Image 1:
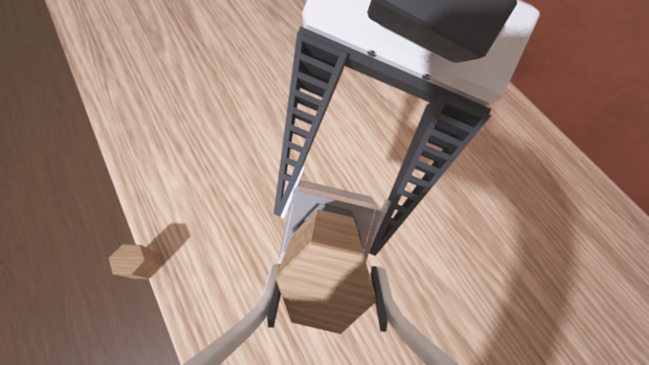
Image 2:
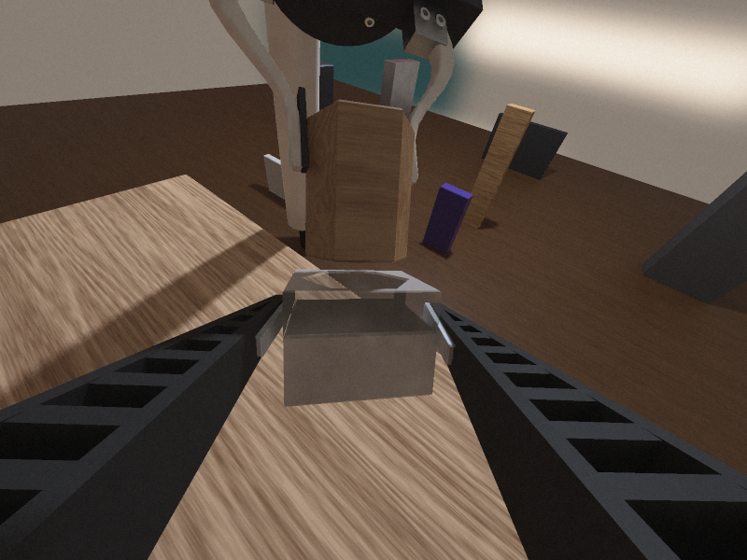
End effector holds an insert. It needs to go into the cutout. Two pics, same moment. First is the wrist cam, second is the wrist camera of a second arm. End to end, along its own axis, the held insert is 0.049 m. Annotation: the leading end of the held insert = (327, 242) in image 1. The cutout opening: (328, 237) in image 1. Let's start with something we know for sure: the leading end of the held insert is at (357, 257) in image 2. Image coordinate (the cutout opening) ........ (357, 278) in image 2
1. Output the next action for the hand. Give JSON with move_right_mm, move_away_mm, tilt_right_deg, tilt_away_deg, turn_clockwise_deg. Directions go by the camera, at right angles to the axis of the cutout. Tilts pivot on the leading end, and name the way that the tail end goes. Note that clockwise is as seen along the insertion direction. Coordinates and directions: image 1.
{"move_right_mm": 0.0, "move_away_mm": 0.1, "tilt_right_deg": 0, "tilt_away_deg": 0, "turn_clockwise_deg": 0}
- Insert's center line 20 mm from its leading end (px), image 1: (327, 257)
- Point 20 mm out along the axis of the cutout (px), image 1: (327, 251)
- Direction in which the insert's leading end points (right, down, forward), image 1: [0.03, -0.17, 0.99]
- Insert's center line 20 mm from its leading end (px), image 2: (359, 205)
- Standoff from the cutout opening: 8 mm
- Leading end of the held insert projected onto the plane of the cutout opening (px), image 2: (357, 278)
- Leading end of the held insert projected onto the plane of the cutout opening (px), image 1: (328, 237)
